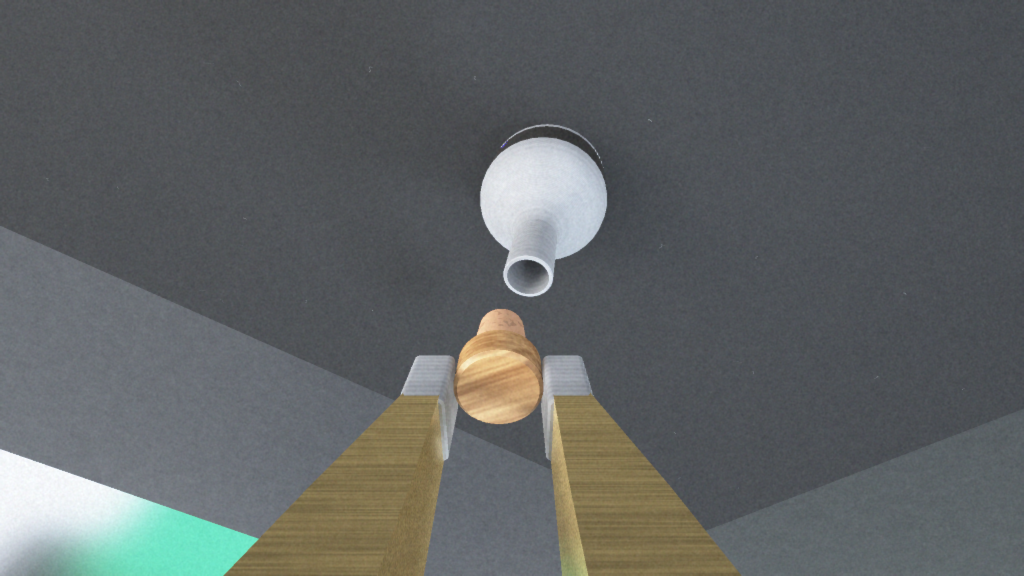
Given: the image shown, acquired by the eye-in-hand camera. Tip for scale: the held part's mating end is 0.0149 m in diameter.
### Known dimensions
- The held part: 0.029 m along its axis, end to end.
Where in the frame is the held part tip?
(501, 328)
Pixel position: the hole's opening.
(527, 277)
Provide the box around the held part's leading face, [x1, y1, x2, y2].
[479, 308, 523, 347]
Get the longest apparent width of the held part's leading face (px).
44
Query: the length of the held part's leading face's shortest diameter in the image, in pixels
38
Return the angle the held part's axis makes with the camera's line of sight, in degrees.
29
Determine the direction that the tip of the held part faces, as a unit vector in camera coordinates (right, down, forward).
[0.00, -0.38, 0.92]
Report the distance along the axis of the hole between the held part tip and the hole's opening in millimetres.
32.6 mm
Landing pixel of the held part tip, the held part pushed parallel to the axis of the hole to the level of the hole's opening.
(516, 267)
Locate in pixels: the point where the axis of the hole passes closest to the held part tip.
(515, 339)
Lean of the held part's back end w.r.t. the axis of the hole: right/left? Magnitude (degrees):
6 deg right
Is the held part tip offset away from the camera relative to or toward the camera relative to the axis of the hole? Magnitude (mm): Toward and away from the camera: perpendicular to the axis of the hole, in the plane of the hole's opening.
3.4 mm toward
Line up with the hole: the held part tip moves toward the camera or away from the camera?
Away
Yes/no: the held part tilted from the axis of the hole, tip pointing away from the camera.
Yes
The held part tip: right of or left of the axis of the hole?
Left
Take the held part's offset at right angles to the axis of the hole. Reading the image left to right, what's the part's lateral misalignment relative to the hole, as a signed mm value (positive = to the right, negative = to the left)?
-4.8 mm
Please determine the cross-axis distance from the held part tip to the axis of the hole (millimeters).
5.9
